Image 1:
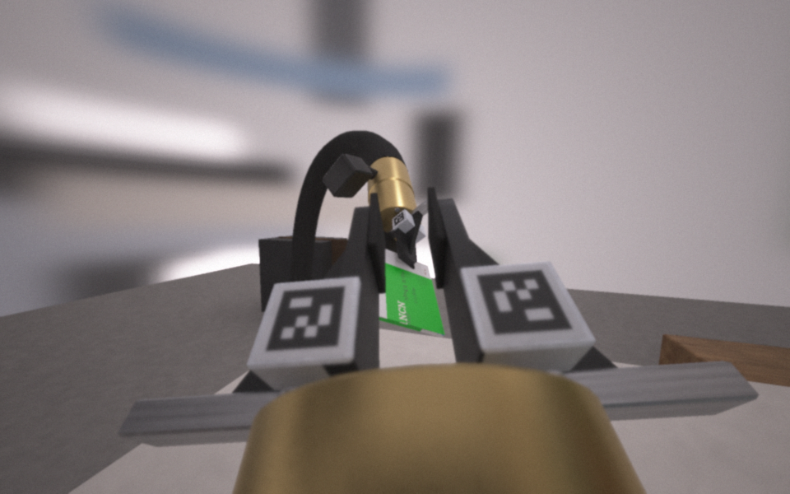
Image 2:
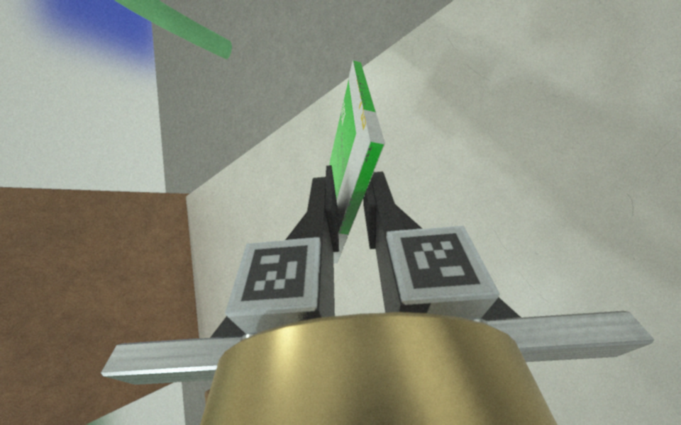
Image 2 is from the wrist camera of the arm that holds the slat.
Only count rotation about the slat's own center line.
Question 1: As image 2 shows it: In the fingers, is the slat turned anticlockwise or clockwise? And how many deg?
18° clockwise

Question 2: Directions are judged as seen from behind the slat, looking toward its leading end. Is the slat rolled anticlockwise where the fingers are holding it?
No

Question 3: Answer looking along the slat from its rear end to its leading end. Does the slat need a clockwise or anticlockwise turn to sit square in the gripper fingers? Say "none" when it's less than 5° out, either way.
Anticlockwise

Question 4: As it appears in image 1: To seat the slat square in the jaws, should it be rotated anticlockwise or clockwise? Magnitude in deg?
18° clockwise
